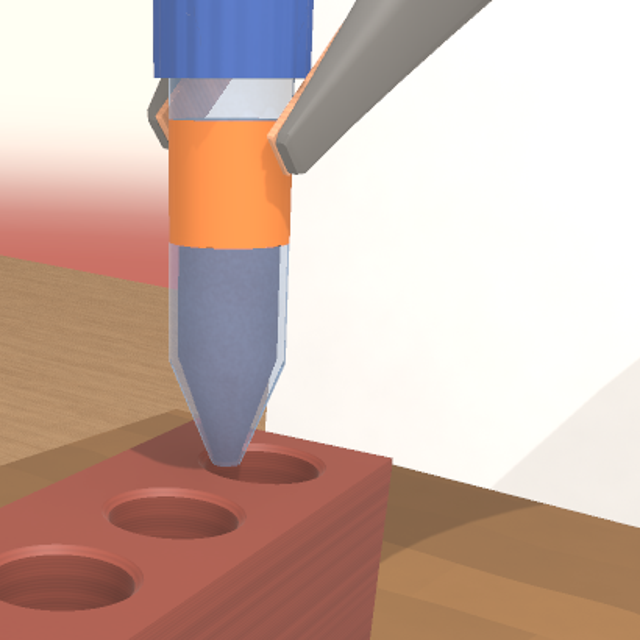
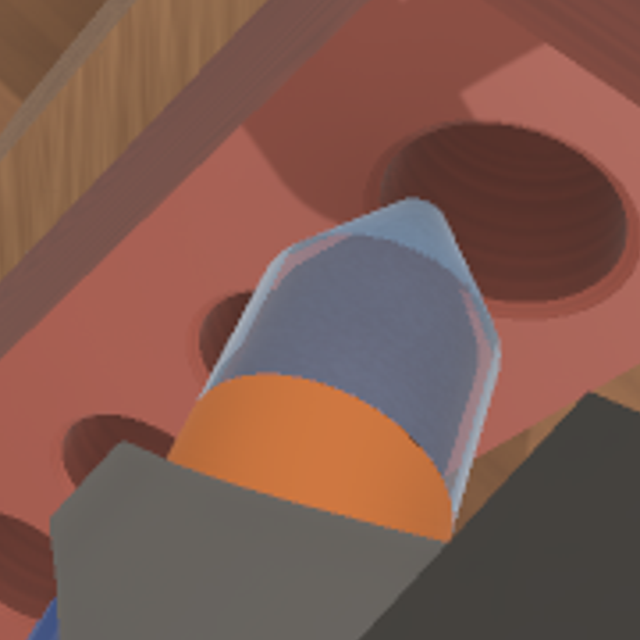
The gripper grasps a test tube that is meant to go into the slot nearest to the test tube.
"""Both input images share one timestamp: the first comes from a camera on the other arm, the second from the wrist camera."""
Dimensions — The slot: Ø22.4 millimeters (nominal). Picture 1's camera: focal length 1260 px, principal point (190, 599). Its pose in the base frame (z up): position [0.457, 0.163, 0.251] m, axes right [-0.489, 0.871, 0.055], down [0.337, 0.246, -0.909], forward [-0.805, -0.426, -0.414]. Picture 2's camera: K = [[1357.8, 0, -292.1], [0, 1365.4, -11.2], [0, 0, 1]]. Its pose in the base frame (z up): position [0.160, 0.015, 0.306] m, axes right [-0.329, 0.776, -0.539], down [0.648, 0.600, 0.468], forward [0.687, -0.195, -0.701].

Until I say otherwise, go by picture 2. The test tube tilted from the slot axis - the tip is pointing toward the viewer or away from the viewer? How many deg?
2° away
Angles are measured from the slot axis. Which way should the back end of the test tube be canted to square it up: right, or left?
It should be canted right.
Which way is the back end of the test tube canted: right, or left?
It's canted left.
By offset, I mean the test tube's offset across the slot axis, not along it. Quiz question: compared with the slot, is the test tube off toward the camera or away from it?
Away from it
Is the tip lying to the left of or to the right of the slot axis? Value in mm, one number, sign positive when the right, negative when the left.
-6.9
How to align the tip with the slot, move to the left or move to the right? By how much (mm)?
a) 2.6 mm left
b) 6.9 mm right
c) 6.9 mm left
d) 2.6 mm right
b
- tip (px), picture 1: (226, 462)
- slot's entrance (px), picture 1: (261, 462)
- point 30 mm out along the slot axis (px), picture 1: (274, 306)
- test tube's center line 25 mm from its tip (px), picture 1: (228, 331)
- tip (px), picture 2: (417, 220)
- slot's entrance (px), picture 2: (496, 222)
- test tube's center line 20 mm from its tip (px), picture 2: (371, 333)
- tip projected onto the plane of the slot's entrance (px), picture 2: (418, 218)
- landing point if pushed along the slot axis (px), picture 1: (226, 464)
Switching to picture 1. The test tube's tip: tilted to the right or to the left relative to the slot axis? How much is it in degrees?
3° right
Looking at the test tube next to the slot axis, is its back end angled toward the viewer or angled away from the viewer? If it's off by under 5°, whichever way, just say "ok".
ok
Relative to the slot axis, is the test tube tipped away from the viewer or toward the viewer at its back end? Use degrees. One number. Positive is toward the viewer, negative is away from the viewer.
-2
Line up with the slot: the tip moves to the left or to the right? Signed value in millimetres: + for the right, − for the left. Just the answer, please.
6.8
